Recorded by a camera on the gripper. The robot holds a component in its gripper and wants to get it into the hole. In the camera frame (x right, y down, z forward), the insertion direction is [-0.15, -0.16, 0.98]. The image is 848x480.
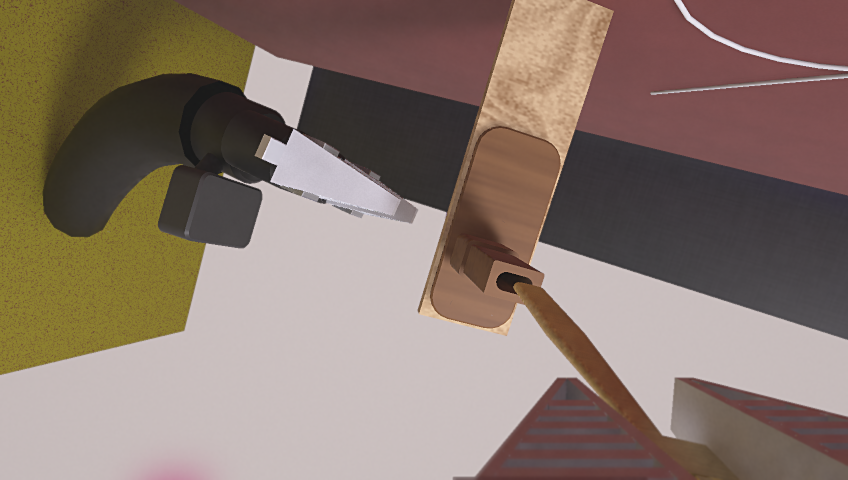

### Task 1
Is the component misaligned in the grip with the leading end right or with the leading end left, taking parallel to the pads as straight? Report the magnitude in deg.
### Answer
0°
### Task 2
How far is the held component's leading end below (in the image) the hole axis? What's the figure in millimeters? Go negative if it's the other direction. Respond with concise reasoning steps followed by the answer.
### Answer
Leading end at (526, 286), hole at (514, 283)
Gap along the axis ≈ 17.0 mm
Pushed straight in, it lands at (511, 275)
Its miss has a component of 8.4 px toward the top of the picture
Scale that way ≈ 2.49 px/mm
Offset = 8.4 / 2.49 = 3.4 mm
Answer: -3.4
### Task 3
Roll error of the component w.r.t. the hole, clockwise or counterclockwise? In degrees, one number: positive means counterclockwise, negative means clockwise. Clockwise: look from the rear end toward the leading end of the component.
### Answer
3
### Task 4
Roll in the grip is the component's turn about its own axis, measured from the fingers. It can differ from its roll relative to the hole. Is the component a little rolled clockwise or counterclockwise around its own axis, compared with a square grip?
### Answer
clockwise
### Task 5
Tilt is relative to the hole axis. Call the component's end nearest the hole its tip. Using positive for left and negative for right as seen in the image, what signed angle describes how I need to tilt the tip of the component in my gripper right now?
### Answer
8°
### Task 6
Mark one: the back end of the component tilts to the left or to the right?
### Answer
left
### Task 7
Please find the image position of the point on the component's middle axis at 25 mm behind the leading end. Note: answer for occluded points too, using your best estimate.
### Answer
(543, 306)
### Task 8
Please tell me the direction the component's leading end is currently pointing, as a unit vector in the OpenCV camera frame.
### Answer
[0.00, -0.16, 0.99]
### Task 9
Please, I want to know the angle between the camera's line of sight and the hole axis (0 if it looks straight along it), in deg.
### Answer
24
